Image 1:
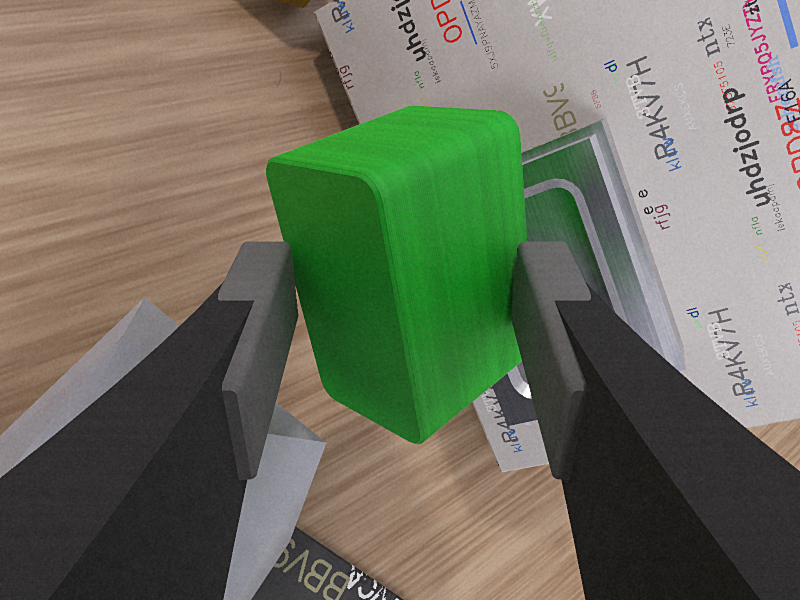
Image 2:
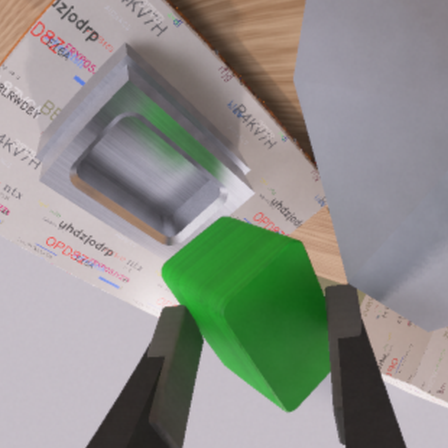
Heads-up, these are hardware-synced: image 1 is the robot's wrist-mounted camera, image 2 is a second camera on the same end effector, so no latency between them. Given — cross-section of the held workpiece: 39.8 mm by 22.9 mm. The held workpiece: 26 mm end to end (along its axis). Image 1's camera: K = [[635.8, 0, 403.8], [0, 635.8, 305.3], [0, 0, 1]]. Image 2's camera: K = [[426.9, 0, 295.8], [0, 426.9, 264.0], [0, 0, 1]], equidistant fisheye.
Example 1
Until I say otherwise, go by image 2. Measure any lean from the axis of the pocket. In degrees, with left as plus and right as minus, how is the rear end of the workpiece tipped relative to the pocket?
-23°

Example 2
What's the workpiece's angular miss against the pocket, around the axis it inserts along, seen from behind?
22 degrees clockwise

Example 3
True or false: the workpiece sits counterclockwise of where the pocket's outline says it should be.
False.

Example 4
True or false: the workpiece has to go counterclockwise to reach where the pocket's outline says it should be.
True.

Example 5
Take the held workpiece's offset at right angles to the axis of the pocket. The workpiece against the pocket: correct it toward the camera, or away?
toward the camera

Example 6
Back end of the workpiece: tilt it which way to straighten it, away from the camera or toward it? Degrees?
Away from the camera, 18°

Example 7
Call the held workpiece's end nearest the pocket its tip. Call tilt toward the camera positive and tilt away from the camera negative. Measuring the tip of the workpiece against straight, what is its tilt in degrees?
-18°

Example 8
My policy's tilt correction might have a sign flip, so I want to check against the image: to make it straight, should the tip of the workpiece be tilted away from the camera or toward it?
The tip should be tilted toward the camera.

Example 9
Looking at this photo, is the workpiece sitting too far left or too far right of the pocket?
It's sitting too far right.

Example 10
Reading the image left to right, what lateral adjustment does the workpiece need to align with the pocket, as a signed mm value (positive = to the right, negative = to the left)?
-10.9 mm
